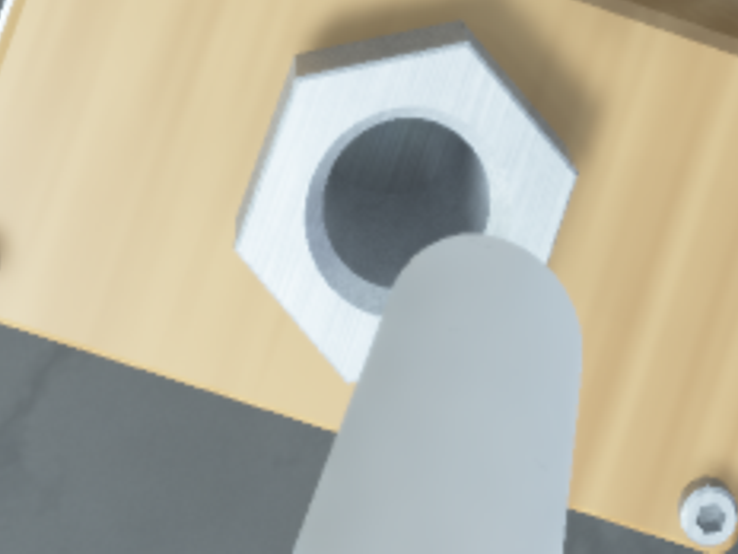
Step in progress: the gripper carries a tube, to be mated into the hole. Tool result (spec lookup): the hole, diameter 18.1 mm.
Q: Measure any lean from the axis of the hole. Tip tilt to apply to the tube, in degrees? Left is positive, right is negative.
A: +13.7°
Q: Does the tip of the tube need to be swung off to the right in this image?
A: No.
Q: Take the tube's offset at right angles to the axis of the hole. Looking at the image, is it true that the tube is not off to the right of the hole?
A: No
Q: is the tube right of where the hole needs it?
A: yes
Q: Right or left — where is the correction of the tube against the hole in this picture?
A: Left
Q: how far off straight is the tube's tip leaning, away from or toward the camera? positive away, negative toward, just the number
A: +7.8°
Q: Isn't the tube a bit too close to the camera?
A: Yes
